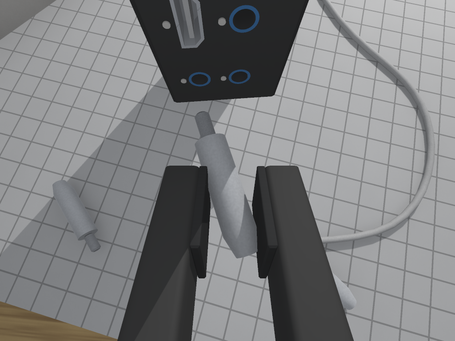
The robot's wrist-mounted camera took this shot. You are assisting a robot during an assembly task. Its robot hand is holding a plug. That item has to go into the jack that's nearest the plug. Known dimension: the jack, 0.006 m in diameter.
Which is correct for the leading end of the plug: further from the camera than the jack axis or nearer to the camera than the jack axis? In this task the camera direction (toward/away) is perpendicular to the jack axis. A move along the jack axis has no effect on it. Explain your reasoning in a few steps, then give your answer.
Tip at [201, 114], jack at [199, 79]
Gap along the axis ≈ 11.7 mm
Pushed straight in, it lands at [199, 86]
Its miss has a component of 6.5 px further from the camera
Scale that way ≈ 1.7 px/mm
Offset = 6.5 / 1.7 = 3.8 mm
So: further
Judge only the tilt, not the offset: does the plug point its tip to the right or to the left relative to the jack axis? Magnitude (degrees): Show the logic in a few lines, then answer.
Tip at [201, 114]
50 mm back along its center line: [246, 251]
If it were straight, that would be at [208, 259]
The difference has a component of 37.9 px to the right
At about 3.17 px/mm, that's 37.9 / 3.17 = 12.0 mm
Its back end leans asin(12.0 / 50) = 14° that way, so its tip points to the left
So: left, 14°
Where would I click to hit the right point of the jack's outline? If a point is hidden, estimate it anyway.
[208, 79]
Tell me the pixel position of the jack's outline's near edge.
[199, 73]
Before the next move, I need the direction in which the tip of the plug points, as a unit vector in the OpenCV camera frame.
[-0.31, -0.93, 0.22]
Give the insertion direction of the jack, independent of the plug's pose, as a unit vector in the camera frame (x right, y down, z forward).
[-0.07, -0.97, 0.24]
